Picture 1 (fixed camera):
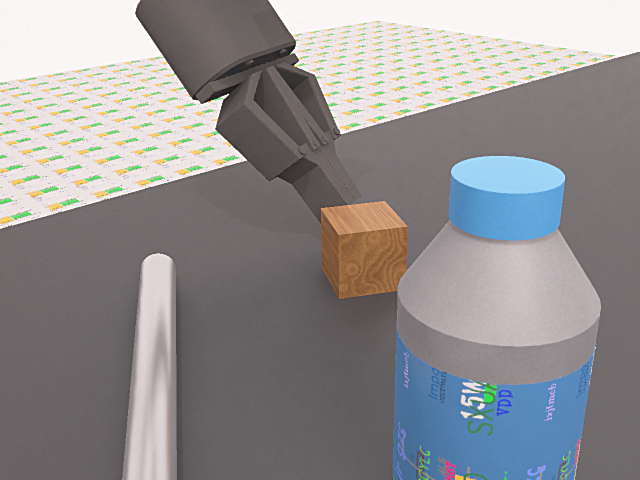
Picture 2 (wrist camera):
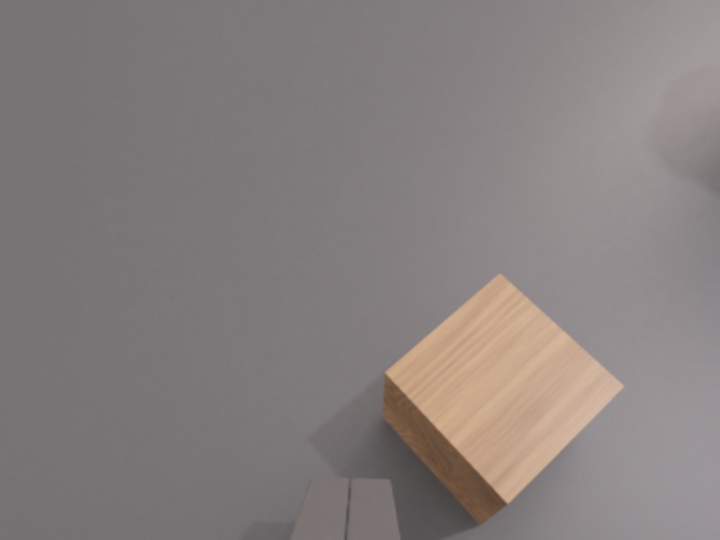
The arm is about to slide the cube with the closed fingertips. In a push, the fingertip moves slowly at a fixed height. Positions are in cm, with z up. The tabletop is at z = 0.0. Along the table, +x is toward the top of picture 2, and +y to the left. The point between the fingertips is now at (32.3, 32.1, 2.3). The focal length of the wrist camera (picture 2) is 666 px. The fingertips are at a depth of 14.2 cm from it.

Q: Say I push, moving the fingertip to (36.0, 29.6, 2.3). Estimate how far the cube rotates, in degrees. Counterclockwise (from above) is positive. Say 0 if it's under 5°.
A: -28
